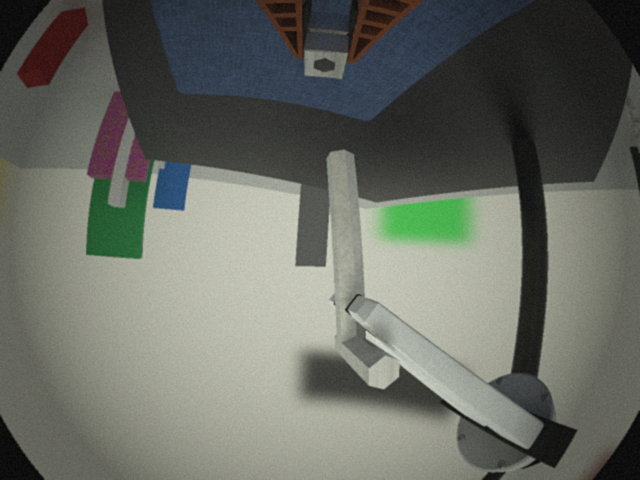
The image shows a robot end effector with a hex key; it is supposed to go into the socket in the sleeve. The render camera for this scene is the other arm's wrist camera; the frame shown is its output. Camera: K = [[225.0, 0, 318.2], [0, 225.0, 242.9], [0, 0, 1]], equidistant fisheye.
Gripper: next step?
Tilt the hex key's tail end 7.8 degrees to the left and 9.5 degrees away from the viewer, pivoting on its leading end. Turn it 10.6 degrees anticlockwise, as seen from its tail end. Shift the hex key 6.4 mm to the left and 4.8 mm away from the viewer. Then guide it straight in.
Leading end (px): (339,154)
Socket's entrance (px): (324,65)
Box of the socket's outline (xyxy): [313, 58, 335, 72]
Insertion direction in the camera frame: [0.08, -0.99, -0.08]
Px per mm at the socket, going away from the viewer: 1.8
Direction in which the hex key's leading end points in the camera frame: [-0.05, -0.99, 0.09]
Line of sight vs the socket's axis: 49.2 degrees
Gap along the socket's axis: 33.7 mm
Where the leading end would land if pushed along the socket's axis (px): (345,57)
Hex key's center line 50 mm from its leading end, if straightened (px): (323,342)
